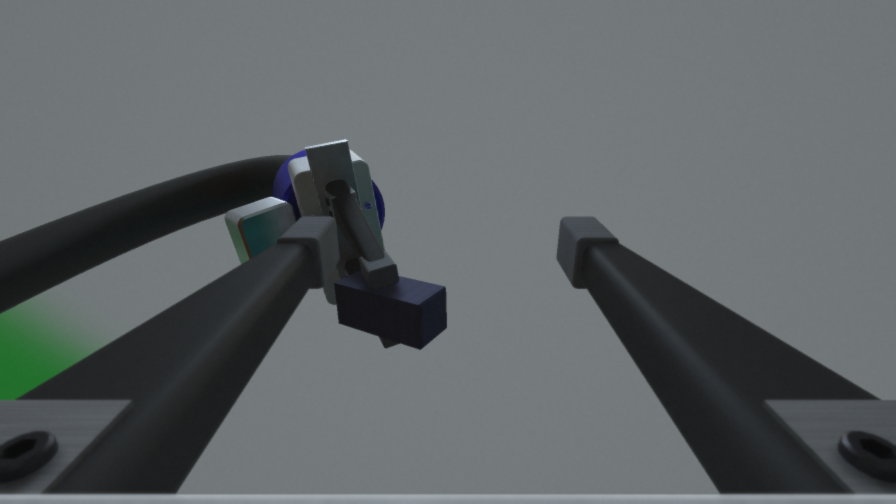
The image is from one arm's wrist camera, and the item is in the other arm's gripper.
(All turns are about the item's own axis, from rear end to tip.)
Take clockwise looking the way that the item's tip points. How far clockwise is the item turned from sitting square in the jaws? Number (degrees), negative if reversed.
-9
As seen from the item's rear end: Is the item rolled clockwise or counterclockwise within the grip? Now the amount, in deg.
9 degrees counterclockwise
